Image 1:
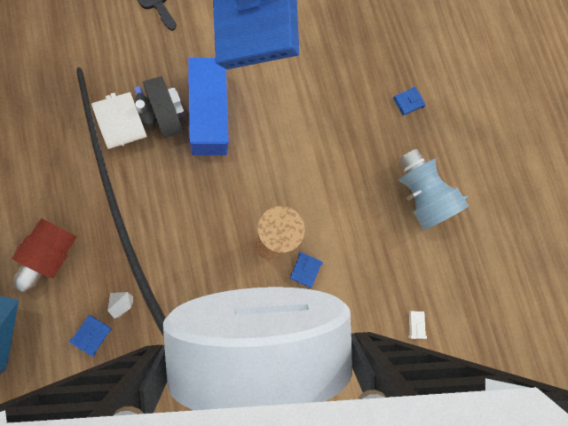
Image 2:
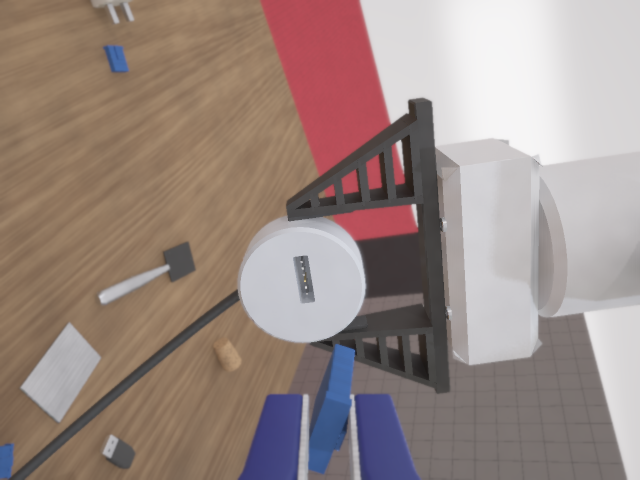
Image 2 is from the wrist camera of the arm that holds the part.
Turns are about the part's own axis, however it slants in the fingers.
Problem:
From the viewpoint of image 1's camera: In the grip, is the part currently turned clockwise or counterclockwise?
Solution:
counterclockwise

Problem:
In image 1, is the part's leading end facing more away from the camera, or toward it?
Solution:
toward
